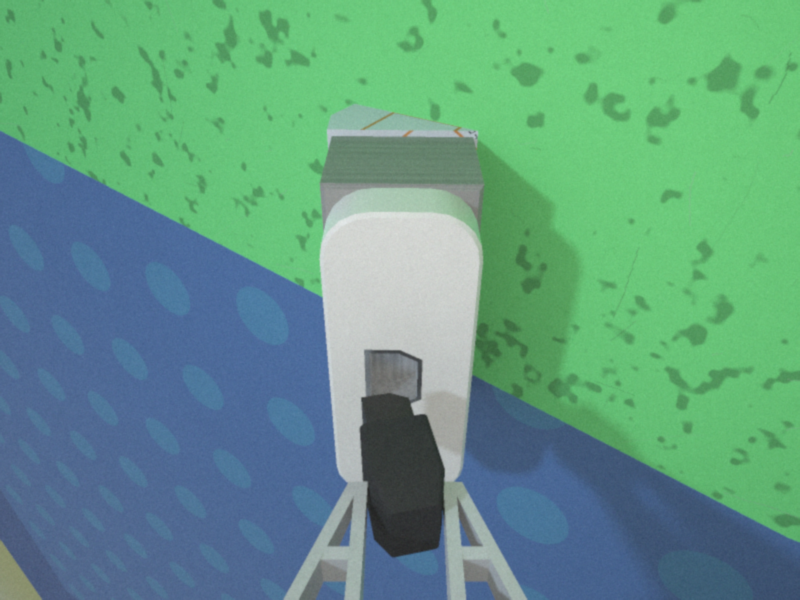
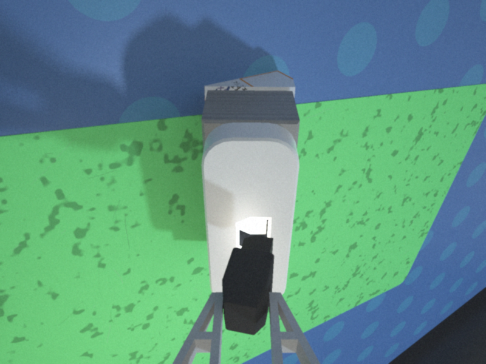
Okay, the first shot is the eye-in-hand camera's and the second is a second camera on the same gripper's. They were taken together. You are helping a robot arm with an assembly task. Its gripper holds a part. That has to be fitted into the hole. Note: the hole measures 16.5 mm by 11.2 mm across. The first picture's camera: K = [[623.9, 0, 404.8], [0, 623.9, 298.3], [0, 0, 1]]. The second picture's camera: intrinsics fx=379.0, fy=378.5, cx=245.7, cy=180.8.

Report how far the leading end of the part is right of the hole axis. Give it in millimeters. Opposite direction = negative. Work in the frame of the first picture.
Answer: -1.6
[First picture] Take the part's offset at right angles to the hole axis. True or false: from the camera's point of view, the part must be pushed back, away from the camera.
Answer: False
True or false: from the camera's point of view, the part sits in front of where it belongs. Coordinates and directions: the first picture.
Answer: False
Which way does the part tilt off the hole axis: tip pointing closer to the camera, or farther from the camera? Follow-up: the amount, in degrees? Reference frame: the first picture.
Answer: 0°
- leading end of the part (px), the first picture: [385, 417]
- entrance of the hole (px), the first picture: [393, 379]
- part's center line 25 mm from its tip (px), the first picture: [409, 511]
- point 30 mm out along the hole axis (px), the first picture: [391, 484]
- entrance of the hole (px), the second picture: [253, 235]
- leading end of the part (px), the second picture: [258, 250]
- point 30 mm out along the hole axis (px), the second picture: [254, 298]
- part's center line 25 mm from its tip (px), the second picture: [243, 306]
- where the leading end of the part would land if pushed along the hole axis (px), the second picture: [257, 231]
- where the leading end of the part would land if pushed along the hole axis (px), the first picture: [386, 385]
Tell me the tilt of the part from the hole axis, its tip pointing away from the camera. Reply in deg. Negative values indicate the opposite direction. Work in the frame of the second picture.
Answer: +1
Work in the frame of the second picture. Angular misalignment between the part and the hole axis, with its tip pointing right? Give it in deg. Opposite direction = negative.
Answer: +12
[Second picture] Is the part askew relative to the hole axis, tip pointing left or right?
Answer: right
